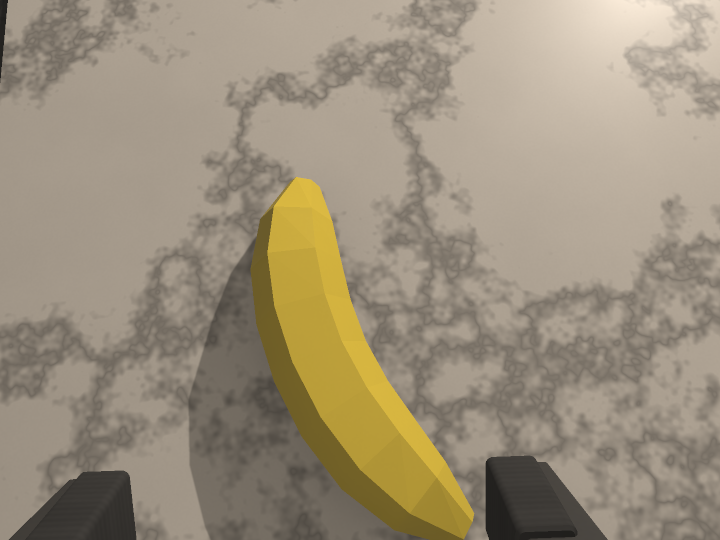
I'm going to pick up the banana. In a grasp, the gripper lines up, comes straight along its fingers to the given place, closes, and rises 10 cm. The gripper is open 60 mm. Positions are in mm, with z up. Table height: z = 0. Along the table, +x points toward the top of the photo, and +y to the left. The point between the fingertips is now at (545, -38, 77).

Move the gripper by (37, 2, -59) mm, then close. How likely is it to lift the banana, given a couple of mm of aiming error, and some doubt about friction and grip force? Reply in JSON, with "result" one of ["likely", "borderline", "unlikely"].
{"result": "borderline"}
